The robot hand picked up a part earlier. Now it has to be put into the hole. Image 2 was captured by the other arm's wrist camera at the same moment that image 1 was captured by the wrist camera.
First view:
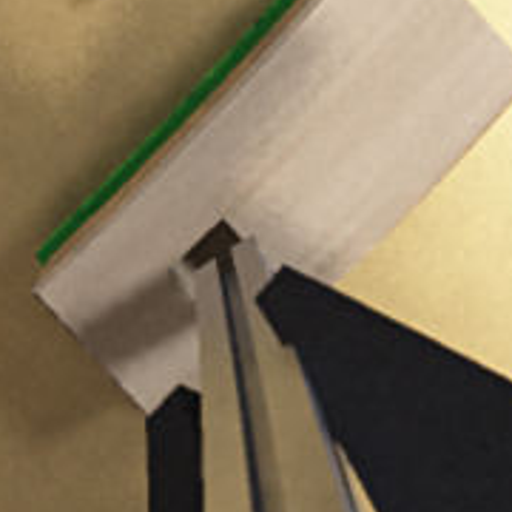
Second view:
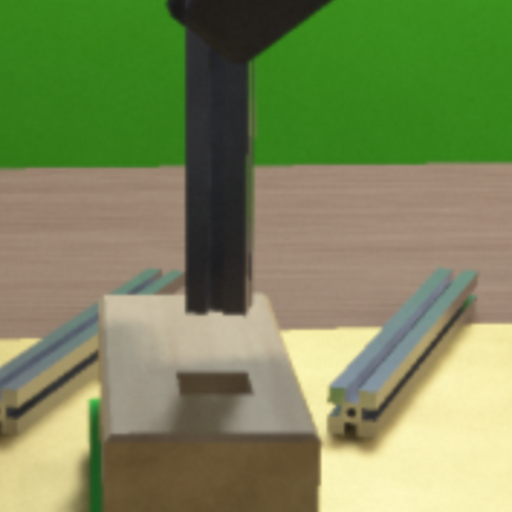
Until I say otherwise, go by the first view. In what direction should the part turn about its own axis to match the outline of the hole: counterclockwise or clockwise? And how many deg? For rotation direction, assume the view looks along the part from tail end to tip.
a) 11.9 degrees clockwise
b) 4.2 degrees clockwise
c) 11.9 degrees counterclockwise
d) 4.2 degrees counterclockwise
c
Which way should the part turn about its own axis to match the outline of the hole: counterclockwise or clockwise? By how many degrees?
Counterclockwise, 11.9 degrees
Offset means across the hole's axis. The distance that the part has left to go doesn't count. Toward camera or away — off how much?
2 mm toward the camera.
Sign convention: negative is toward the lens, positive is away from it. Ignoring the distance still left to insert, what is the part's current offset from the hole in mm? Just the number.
-2
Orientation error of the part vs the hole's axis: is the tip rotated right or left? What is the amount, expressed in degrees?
Left, 3.5 degrees
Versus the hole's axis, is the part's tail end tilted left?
No
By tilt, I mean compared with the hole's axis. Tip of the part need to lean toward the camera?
Yes
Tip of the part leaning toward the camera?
No
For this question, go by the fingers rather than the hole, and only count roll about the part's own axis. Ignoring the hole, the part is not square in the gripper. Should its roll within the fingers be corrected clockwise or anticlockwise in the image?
Anticlockwise
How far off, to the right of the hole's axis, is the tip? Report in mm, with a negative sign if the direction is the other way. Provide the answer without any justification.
3
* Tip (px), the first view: (240, 283)
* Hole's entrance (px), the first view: (220, 272)
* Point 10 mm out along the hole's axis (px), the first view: (218, 291)
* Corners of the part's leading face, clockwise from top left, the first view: (193, 272), (252, 233), (286, 293), (227, 331)
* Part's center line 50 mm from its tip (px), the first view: (265, 392)
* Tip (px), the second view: (219, 309)
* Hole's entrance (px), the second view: (214, 383)
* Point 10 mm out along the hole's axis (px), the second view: (215, 325)
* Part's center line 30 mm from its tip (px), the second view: (220, 126)
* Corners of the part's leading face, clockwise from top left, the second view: (193, 302), (253, 304), (246, 316), (184, 314)
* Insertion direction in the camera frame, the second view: [0.03, 0.95, 0.31]
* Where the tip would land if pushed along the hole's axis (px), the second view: (218, 376)
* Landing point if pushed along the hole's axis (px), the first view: (240, 261)
